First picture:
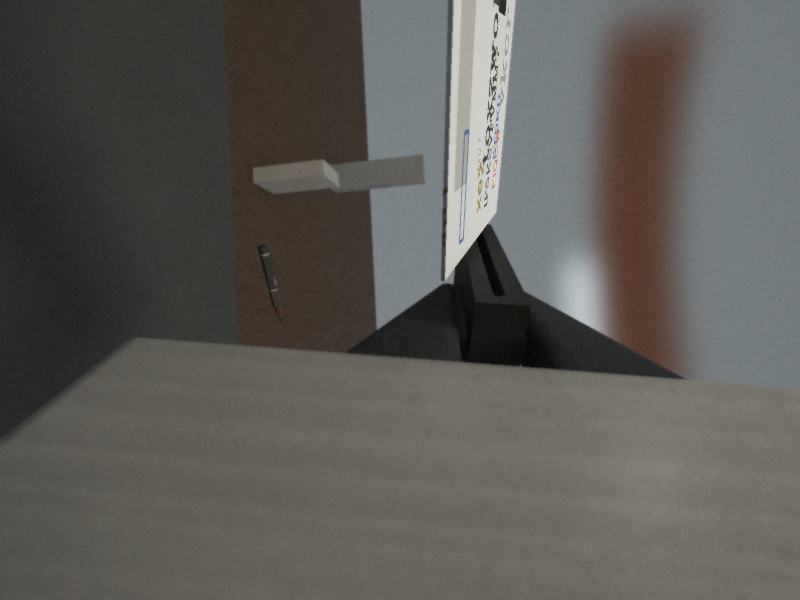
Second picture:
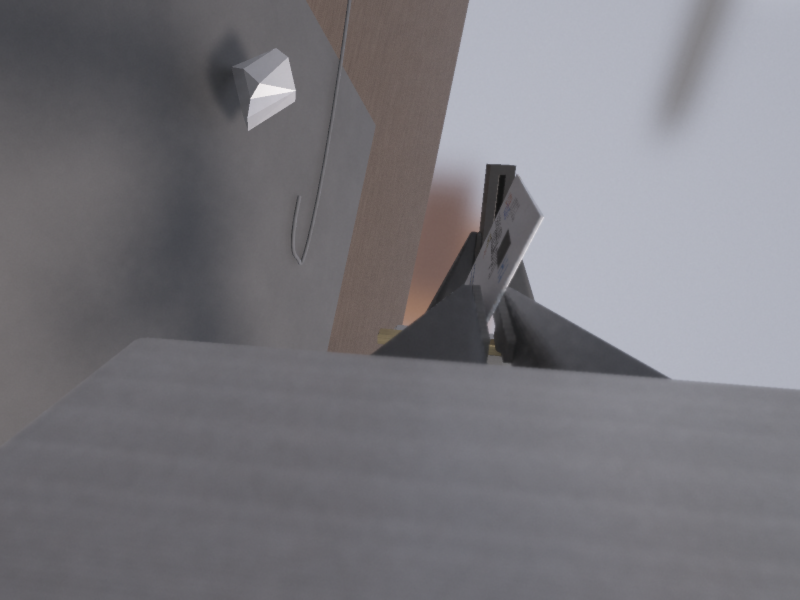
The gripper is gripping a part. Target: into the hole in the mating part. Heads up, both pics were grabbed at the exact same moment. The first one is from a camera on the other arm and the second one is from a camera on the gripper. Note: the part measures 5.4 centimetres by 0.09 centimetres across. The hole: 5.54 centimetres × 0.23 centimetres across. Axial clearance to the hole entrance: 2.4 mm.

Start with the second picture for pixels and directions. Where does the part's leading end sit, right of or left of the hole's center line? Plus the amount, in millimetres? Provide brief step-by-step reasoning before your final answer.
Tip at (489, 234), hole at (494, 240)
Gap along the axis ≈ 2.4 mm
Pushed straight in, it lands at (488, 233)
Its miss has a component of 6.4 px left
Scale that way ≈ 2.31 px/mm
Offset = 6.4 / 2.31 = 2.8 mm
Final answer: Left, 2.8 mm
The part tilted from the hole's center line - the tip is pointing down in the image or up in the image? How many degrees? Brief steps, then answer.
Tip at (489, 234)
50 mm back along its center line: (488, 271)
If it were straight, that would be at (498, 261)
The difference has a component of 10.2 px down in the image
At about 3.04 px/mm, that's 10.2 / 3.04 = 3.4 mm
Its back end leans asin(3.4 / 50) = 4° that way, so its tip points up in the image
Final answer: Up, 4°
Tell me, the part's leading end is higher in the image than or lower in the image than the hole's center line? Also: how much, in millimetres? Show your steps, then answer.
Tip at (489, 234), hole at (494, 240)
Gap along the axis ≈ 2.4 mm
Pushed straight in, it lands at (488, 233)
Its miss has a component of 7.0 px up in the image
Scale that way ≈ 2.25 px/mm
Offset = 7.0 / 2.25 = 3.1 mm
Final answer: Higher, 3.1 mm
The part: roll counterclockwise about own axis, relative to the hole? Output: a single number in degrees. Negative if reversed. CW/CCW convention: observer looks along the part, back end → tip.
-18
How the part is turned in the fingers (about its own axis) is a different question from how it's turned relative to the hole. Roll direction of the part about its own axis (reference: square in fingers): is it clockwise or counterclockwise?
Clockwise
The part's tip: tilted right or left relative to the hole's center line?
Right
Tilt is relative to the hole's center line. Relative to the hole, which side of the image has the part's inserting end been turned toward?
Right
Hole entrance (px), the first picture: (485, 252)
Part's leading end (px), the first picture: (474, 239)
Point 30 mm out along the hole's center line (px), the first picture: (501, 127)
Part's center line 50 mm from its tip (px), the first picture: (489, 9)
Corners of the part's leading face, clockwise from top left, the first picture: (492, 213), (495, 213), (446, 278), (442, 278)
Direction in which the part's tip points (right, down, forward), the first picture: [0.03, 0.88, 0.48]
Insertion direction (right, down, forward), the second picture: [0.15, -0.33, 0.93]
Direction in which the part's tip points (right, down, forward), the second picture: [0.21, -0.39, 0.90]
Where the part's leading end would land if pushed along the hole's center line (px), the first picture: (473, 248)
